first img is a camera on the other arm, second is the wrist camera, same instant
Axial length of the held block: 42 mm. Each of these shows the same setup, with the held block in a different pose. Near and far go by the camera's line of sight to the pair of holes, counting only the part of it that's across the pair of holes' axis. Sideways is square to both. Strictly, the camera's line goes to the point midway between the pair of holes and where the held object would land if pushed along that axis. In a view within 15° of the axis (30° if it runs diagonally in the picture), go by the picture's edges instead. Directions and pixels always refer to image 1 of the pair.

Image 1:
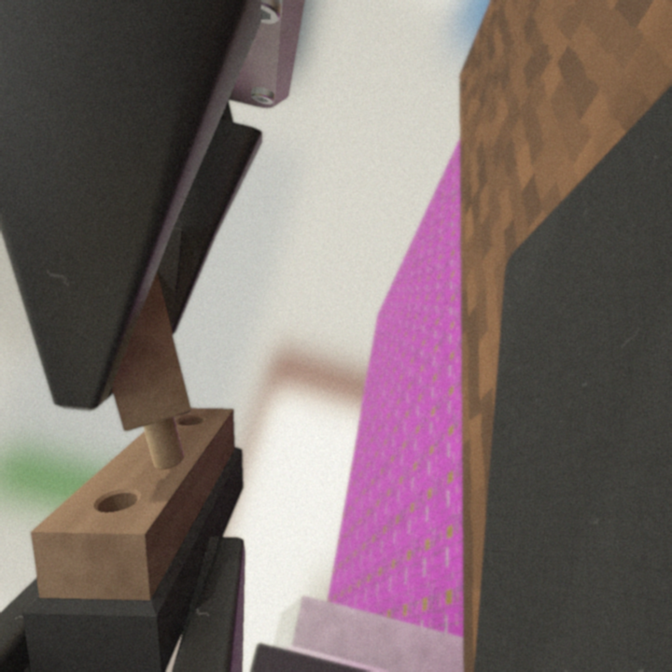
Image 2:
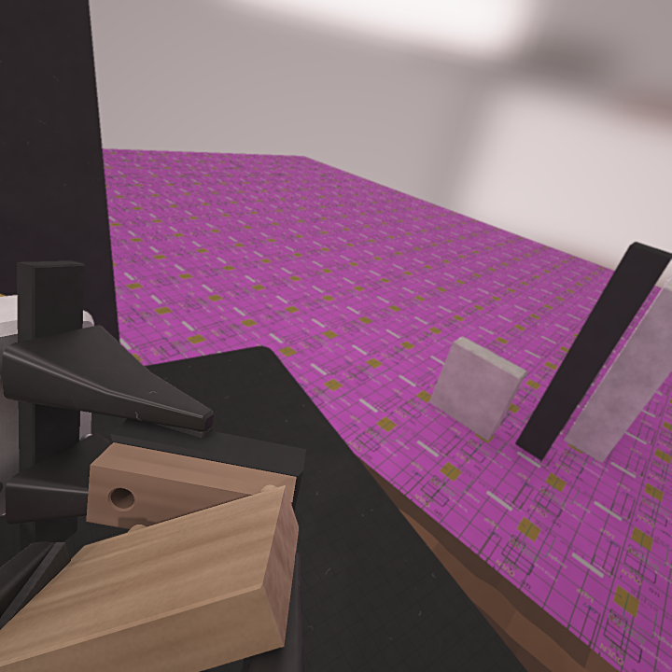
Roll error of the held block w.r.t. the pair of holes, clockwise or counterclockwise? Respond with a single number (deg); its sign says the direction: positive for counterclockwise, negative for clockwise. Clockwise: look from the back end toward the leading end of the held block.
28.7

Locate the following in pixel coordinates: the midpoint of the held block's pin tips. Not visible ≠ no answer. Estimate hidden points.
(161, 434)

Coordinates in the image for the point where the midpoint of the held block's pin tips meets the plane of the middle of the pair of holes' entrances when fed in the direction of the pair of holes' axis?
(162, 441)

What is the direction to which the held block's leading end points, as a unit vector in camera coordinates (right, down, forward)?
[0.17, 0.97, 0.20]

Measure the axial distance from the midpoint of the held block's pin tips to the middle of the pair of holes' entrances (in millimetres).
2

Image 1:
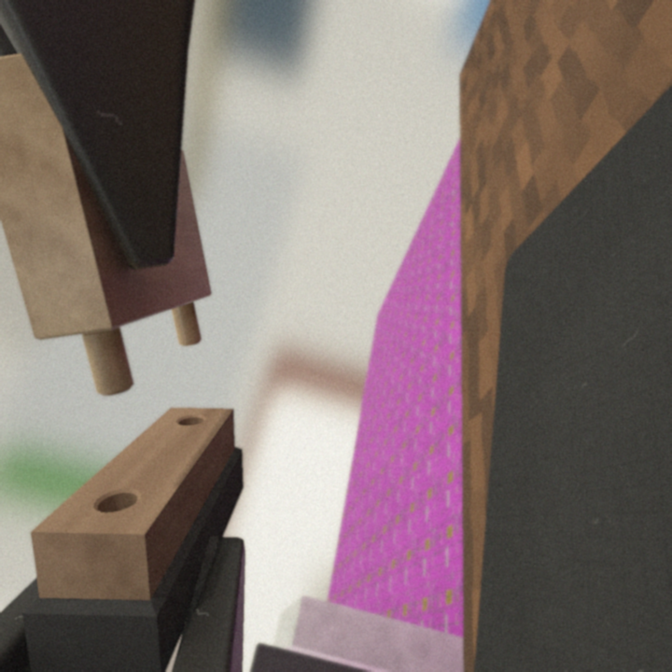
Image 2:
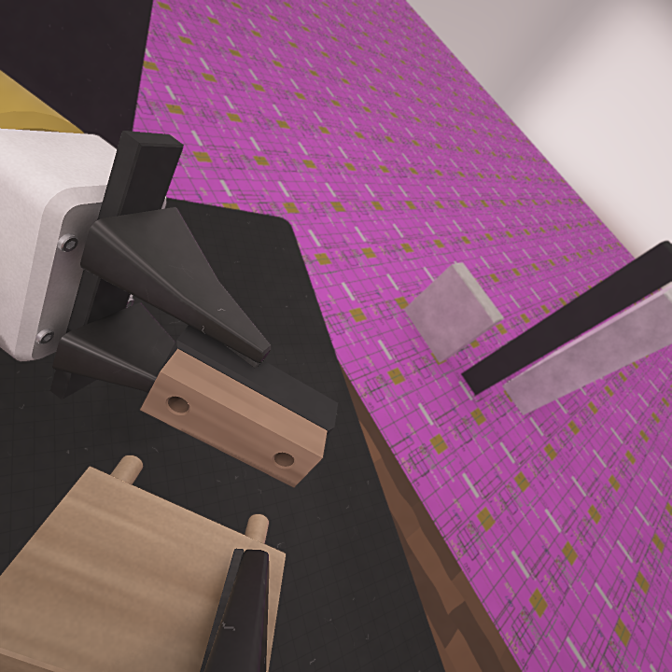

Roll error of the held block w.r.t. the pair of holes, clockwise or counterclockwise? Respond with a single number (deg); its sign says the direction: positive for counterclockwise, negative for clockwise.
1.5

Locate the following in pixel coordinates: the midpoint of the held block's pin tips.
(161, 363)

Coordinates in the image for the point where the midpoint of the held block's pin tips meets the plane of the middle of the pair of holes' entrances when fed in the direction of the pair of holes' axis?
(168, 456)

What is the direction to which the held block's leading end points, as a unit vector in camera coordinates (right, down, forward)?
[0.14, 0.97, 0.19]

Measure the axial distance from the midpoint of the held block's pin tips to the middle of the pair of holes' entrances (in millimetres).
18
